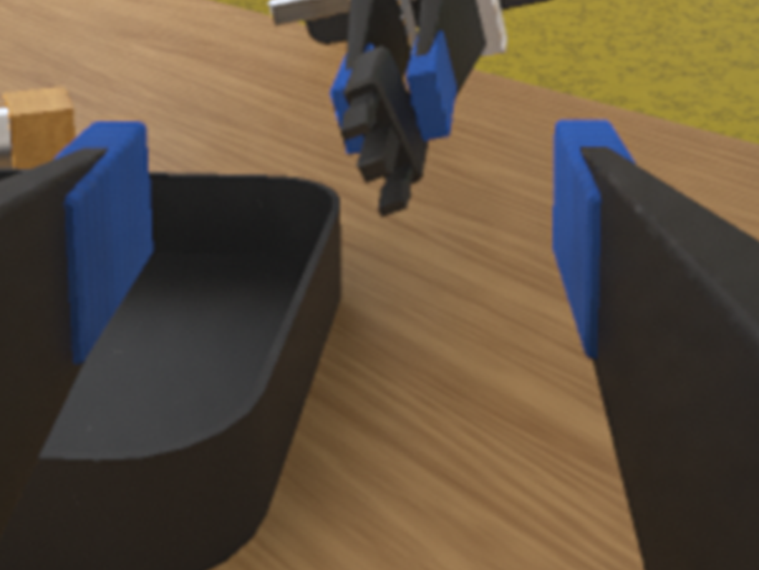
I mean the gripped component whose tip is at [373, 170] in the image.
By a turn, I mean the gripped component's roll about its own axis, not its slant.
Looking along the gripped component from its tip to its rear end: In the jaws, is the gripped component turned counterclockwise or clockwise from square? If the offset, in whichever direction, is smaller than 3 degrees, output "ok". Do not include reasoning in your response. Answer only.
counterclockwise

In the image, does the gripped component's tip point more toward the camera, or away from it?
toward
